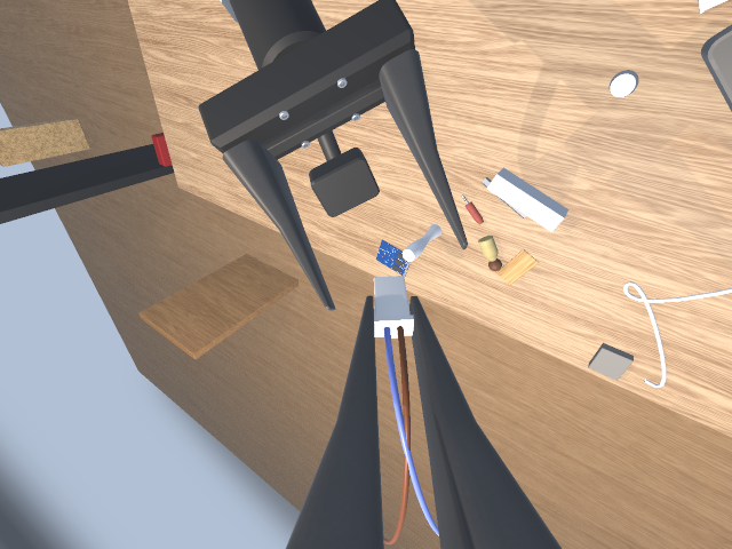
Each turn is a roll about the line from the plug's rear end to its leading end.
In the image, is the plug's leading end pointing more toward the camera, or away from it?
away
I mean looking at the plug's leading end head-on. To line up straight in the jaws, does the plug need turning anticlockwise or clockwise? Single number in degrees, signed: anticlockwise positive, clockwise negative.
5
